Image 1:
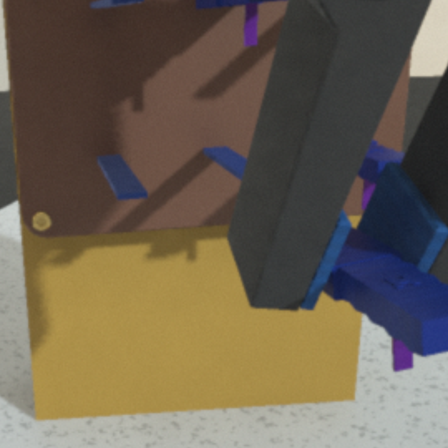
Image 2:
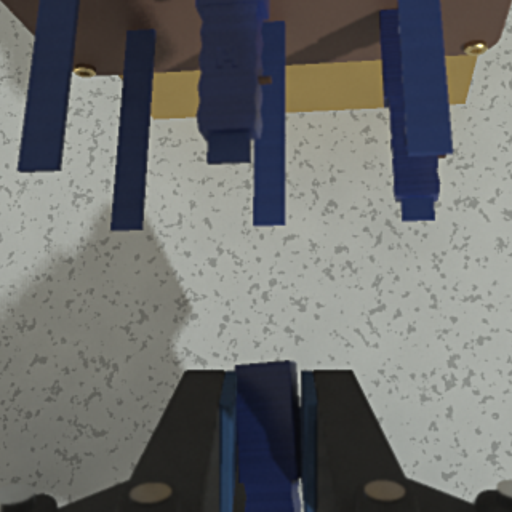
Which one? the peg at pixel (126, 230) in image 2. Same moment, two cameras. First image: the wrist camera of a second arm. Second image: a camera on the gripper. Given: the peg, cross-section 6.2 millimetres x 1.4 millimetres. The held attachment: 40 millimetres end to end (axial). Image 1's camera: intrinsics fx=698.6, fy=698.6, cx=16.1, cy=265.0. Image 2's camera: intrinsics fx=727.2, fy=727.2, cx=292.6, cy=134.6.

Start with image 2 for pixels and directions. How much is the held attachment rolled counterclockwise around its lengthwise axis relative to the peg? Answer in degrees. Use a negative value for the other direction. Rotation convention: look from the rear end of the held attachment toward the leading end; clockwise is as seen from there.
7

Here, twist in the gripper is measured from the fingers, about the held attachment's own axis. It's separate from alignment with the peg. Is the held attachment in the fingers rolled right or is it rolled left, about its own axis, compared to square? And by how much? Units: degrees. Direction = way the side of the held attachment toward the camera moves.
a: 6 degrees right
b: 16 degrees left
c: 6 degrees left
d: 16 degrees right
b

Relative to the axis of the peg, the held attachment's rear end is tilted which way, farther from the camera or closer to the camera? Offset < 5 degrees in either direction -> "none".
none

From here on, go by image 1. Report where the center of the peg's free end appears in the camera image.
(132, 196)

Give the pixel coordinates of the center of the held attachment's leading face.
(308, 239)

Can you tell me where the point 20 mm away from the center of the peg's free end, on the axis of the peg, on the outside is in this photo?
(148, 221)

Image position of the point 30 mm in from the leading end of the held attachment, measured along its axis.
(407, 302)

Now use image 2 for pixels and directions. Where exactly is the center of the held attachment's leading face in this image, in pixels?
(265, 363)

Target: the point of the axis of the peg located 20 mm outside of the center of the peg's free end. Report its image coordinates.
(118, 334)

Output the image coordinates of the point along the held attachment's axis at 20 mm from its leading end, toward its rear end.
(271, 481)

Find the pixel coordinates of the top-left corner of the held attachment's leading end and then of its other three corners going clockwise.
(233, 364), (289, 359), (296, 361), (242, 366)

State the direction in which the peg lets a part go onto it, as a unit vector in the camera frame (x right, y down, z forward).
[-0.01, -0.94, 0.35]

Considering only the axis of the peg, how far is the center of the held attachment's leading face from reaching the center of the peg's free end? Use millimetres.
25.2 mm

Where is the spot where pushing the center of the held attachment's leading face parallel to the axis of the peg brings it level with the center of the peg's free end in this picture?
(266, 230)

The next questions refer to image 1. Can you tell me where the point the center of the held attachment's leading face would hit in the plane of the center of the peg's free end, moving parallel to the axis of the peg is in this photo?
(262, 204)

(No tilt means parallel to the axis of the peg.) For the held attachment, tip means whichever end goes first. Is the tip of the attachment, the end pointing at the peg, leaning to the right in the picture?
No

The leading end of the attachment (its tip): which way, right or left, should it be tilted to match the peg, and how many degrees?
Right, 4°
